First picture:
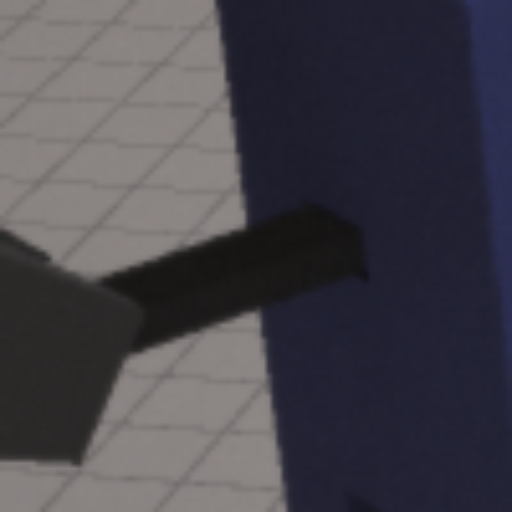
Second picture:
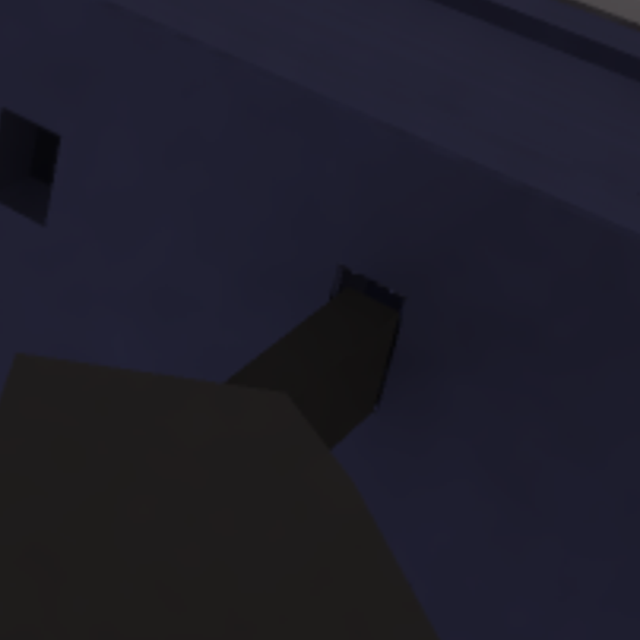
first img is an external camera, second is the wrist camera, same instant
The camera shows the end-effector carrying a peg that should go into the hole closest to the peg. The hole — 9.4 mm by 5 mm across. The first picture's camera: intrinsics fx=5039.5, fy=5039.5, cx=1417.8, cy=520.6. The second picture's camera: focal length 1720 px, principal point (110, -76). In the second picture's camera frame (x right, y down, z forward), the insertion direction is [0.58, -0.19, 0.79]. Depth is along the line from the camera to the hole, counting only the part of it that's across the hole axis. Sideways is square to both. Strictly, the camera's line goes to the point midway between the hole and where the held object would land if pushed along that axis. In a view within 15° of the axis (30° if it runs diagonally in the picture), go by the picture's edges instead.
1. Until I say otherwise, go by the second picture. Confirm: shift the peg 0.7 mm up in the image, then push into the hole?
Yes. It's already straight, so go ahead.
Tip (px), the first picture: (336, 237)
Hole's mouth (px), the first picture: (335, 240)
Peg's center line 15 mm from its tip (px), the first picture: (198, 286)
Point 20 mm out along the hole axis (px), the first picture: (150, 305)
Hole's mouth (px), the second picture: (357, 339)
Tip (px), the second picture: (360, 349)
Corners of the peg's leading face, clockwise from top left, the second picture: (348, 286), (399, 312), (373, 411), (323, 384)
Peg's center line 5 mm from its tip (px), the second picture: (327, 376)
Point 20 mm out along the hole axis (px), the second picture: (211, 460)
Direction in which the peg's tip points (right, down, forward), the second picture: [0.58, -0.19, 0.79]
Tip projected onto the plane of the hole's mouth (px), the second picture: (361, 348)
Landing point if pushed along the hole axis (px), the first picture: (338, 237)
